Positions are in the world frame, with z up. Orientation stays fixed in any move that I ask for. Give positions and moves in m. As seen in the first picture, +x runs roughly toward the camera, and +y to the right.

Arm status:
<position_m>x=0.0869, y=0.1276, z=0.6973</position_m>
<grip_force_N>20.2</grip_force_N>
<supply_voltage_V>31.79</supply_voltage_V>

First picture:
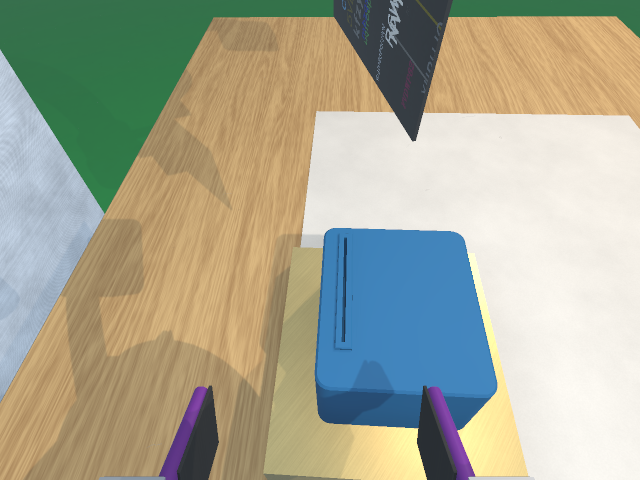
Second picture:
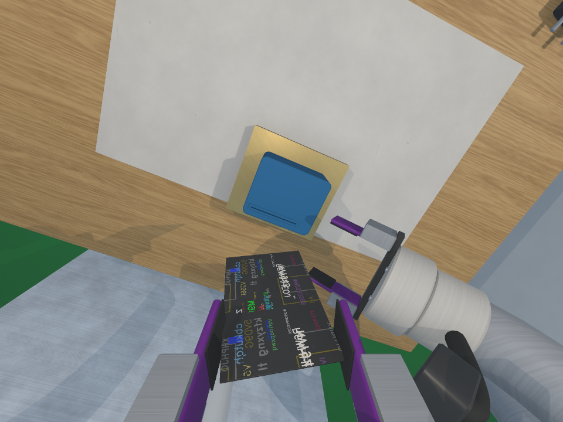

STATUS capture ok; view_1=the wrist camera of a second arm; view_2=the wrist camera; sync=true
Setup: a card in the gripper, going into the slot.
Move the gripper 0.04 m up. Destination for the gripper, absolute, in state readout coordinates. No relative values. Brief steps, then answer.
Now at x=0.0869, y=0.1276, z=0.6973
Move by x=0.0000, y=0.0000, z=0.0400
x: 0.0869 + 0.0000 = 0.0869
y: 0.1276 + 0.0000 = 0.1276
z: 0.6973 + 0.0400 = 0.7373
Answer: x=0.0869, y=0.1276, z=0.7373
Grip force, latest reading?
20.2 N
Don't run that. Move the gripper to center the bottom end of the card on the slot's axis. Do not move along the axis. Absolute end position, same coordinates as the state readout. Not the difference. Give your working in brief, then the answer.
Now at x=0.0869, y=0.1276, z=0.6973
Move by x=0.0070, y=-0.0043, z=0.0000
x: 0.0869 + 0.0070 = 0.0939
y: 0.1276 - 0.0043 = 0.1233
z: 0.6973 + 0.0000 = 0.6973
Answer: x=0.0939, y=0.1233, z=0.6973
